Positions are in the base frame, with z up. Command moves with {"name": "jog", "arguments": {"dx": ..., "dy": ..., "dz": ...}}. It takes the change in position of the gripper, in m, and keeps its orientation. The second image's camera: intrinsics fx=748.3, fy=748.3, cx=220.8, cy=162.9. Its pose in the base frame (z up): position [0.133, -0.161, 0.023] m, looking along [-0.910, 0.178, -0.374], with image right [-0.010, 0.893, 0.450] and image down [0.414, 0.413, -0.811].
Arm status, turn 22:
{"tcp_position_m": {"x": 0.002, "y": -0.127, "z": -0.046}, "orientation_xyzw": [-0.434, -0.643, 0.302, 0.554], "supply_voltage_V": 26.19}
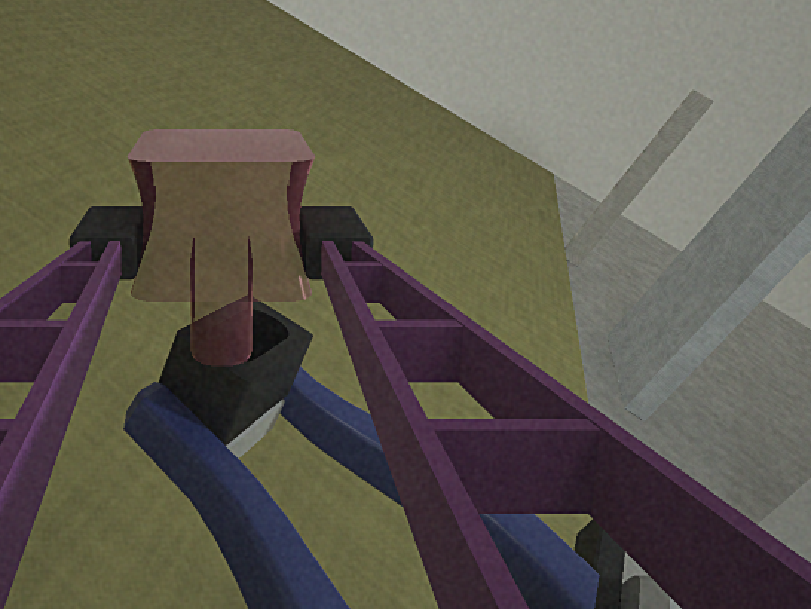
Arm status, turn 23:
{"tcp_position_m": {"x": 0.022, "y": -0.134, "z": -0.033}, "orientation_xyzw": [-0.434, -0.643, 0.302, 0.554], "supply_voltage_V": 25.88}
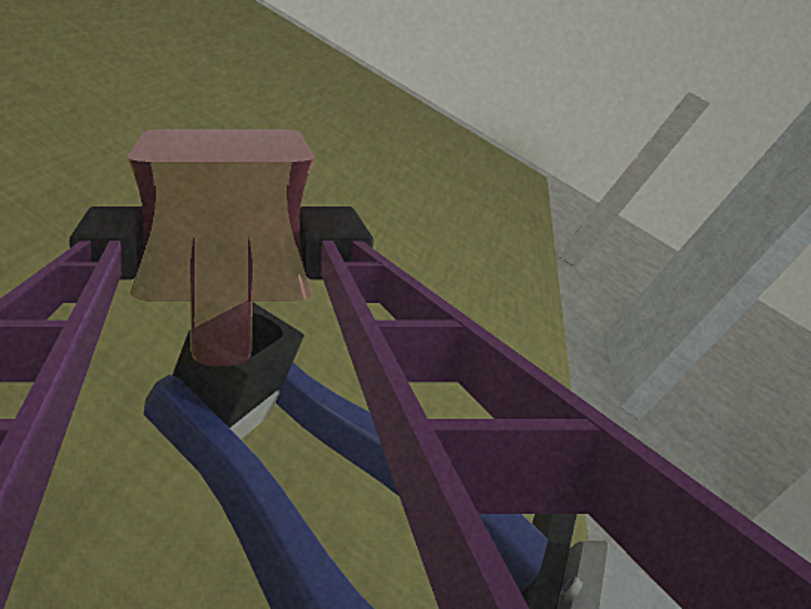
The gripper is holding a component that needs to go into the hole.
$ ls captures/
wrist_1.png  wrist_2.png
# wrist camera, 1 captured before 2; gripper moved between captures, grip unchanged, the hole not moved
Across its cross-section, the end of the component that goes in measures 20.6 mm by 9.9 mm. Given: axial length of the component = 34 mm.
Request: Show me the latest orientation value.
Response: [-0.434, -0.643, 0.302, 0.554]
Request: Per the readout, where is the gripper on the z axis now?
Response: -0.033 m
